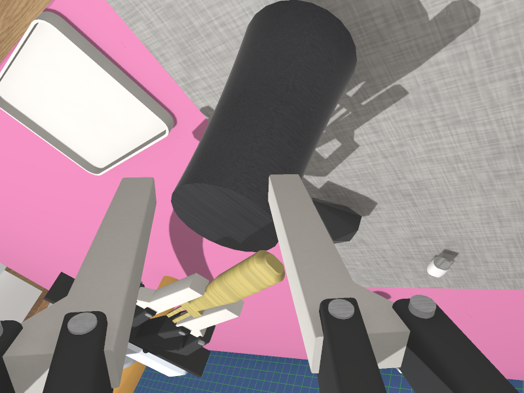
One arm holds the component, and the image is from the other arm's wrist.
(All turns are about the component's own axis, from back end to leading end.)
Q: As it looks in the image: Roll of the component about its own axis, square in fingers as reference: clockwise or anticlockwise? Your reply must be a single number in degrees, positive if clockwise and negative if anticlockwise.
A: 16
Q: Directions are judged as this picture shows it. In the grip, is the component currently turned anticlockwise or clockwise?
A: Clockwise
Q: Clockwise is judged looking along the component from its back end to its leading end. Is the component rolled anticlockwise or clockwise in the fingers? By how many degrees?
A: Anticlockwise, 16 degrees
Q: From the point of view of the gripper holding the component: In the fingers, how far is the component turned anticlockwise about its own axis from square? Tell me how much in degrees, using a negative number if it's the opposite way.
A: 16
